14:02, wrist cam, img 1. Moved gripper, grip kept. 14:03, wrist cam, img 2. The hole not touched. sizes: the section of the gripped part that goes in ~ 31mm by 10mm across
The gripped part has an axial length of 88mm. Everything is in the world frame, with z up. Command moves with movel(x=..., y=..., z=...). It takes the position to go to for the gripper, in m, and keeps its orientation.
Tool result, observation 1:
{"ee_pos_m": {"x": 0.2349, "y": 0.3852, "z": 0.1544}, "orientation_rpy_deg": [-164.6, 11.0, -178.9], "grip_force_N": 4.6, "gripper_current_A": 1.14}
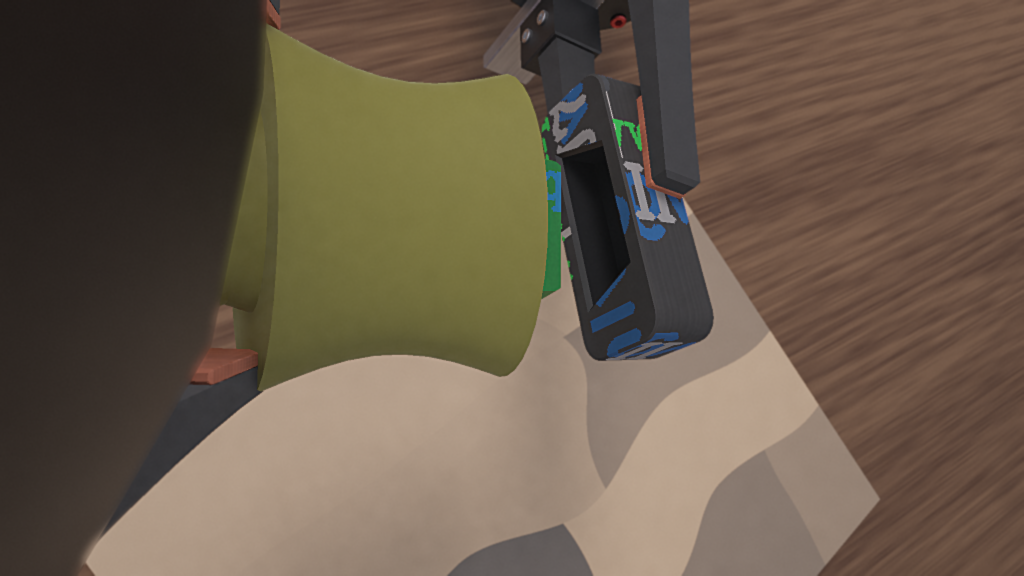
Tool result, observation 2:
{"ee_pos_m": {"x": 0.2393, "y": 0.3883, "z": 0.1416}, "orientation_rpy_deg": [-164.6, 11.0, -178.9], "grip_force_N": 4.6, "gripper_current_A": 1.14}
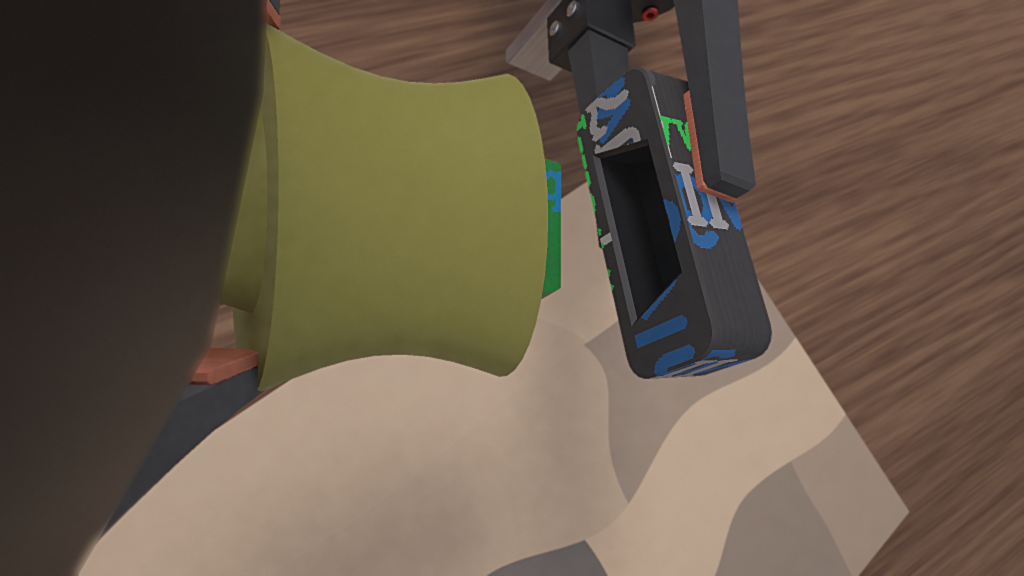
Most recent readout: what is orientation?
[-164.6, 11.0, -178.9]

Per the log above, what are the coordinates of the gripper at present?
{"x": 0.2393, "y": 0.3883, "z": 0.1416}

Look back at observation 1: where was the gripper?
{"x": 0.2349, "y": 0.3852, "z": 0.1544}
